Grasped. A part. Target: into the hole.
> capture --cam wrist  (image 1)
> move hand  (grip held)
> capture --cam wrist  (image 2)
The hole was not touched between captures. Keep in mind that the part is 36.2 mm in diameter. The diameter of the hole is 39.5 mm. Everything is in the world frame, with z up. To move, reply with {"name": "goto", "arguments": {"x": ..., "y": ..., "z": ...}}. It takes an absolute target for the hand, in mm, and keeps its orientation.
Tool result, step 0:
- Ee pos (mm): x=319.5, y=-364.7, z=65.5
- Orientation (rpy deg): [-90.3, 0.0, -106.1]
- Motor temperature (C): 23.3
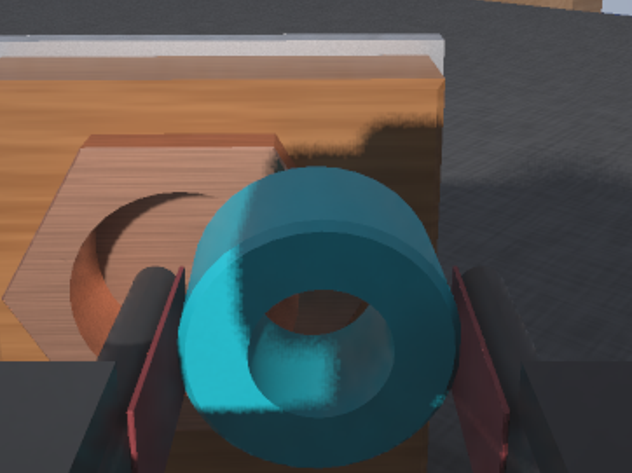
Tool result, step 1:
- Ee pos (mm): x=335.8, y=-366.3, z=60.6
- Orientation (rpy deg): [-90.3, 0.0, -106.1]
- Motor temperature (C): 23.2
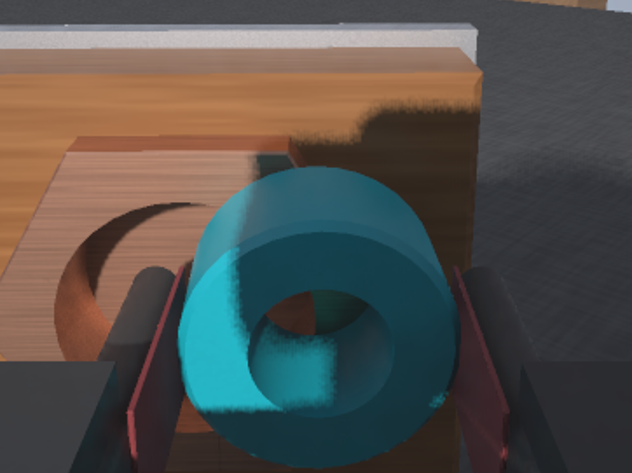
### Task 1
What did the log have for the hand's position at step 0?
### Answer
x=319.5, y=-364.7, z=65.5
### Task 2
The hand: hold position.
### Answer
{"name": "goto", "arguments": {"x": 335.8, "y": -366.3, "z": 60.6}}
